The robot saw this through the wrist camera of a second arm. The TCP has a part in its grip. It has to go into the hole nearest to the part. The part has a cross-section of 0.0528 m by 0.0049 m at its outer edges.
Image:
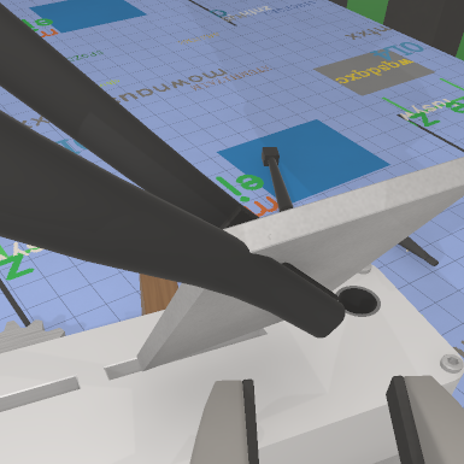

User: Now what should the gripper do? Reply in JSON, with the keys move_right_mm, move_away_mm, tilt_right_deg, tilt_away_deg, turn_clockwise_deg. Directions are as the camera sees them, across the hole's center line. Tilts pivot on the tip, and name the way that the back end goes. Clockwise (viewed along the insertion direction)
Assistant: {"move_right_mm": -9.8, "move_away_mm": 2.7, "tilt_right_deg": -14, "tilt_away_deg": 29, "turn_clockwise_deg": 4}
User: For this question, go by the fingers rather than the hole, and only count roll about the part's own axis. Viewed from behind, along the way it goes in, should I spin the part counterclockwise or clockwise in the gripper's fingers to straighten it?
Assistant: clockwise
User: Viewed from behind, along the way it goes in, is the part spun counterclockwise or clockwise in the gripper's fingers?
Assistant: counterclockwise
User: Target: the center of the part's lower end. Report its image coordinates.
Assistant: (221,334)
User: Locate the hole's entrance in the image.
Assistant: (188,349)
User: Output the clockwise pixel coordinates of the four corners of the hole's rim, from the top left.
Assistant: (104,367), (260,322), (267,333), (109,379)
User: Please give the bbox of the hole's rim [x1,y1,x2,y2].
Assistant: [104, 322, 267, 379]
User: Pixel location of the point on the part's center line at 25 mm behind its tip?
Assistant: (247,310)
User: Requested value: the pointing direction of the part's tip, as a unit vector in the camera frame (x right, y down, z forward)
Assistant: [-0.23, 0.19, 0.95]
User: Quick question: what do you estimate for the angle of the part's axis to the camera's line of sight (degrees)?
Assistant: 22
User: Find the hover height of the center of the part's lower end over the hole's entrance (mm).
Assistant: 10.0
